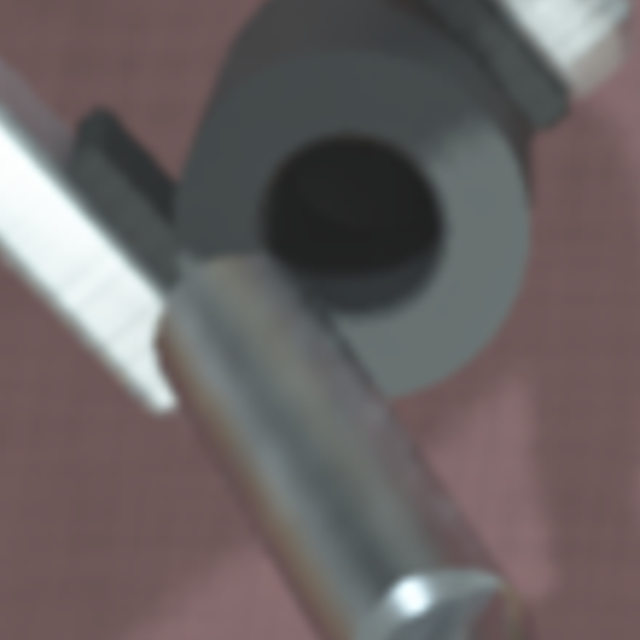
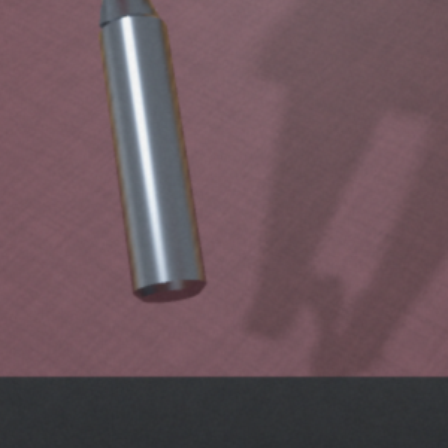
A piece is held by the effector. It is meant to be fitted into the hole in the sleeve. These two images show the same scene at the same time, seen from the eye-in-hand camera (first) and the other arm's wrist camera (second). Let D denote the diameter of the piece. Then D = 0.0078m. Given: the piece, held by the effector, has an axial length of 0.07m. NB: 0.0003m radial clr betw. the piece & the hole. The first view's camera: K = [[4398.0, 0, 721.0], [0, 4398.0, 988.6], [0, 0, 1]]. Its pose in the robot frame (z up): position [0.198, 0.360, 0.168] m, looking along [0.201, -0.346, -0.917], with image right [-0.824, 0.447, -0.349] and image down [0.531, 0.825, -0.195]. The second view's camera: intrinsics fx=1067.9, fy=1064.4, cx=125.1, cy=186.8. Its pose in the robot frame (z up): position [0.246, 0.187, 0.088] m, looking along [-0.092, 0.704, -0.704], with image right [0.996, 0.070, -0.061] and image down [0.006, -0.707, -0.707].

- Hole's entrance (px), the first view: (352, 229)
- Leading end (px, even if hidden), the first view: (232, 328)
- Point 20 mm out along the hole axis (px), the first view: (330, 338)
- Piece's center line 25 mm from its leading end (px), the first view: (400, 591)
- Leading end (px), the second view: (170, 296)
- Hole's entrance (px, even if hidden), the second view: (125, 404)
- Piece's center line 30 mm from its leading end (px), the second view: (133, 36)
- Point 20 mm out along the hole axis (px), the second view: (125, 219)
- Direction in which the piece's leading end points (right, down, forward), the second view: [0.13, 0.95, -0.30]
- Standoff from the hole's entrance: 12 mm
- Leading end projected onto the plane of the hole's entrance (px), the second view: (170, 409)
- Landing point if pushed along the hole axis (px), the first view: (251, 263)

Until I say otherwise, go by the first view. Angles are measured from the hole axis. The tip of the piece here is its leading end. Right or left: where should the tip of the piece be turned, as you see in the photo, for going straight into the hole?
right

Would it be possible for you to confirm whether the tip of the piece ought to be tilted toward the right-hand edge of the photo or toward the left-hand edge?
It ought to be tilted toward the right-hand edge.

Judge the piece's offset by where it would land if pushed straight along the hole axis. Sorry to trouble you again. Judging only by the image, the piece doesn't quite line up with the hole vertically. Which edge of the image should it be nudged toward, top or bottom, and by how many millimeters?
Top, 2 mm

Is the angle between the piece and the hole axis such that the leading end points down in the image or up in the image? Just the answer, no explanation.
Up

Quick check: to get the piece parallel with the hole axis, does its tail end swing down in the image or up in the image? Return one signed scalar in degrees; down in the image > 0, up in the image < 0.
-11
